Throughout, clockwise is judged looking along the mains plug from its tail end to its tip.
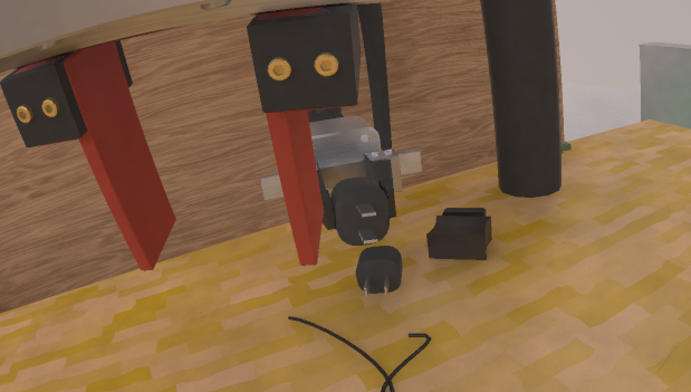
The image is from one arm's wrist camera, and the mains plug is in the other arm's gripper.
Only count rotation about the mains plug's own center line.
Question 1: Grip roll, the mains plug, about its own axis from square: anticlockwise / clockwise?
anticlockwise
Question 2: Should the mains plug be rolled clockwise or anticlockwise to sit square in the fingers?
clockwise
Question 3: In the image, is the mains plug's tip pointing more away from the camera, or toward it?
toward
